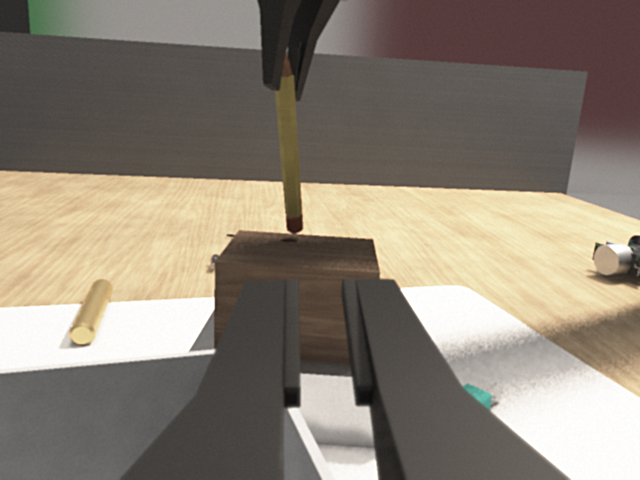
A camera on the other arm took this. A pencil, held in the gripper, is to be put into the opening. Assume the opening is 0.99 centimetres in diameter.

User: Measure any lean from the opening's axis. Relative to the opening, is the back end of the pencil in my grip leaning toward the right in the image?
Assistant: No

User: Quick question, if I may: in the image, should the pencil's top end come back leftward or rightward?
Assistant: It should come back 6° rightward.

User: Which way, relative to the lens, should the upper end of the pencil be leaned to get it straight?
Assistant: Away from the lens

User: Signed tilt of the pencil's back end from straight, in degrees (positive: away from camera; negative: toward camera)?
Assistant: -14°

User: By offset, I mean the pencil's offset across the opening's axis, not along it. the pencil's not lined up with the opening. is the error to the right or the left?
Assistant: to the right

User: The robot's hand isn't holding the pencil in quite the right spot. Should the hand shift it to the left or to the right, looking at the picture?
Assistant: It should shift it to the left.

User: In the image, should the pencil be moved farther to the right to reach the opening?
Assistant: No
